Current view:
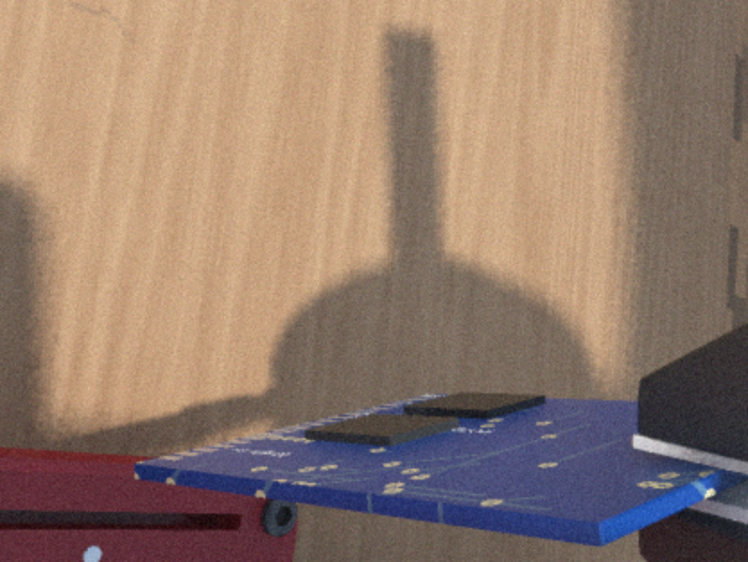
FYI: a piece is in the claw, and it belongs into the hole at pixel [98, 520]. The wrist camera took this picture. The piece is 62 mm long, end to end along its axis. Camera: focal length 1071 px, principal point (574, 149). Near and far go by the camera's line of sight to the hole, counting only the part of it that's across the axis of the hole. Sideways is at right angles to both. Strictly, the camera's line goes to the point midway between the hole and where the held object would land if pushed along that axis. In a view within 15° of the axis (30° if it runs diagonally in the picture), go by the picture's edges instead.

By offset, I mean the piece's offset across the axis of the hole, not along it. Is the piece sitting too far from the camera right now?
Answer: Yes
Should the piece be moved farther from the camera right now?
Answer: No
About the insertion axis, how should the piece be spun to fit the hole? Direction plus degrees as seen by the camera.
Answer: CW 16°
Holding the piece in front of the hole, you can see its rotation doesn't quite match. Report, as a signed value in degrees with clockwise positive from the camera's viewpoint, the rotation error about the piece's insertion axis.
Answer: -16 degrees
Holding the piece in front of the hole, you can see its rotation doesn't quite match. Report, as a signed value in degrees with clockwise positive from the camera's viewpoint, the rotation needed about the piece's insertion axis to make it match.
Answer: +16 degrees
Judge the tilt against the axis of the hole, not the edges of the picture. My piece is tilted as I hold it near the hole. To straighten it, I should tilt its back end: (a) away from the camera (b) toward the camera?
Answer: a
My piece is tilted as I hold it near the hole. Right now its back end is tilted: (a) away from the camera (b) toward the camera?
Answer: b
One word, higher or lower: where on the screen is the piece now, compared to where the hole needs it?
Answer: higher
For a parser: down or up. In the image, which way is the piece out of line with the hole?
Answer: up
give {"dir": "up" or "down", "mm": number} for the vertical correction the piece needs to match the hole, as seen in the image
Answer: {"dir": "down", "mm": 13.4}
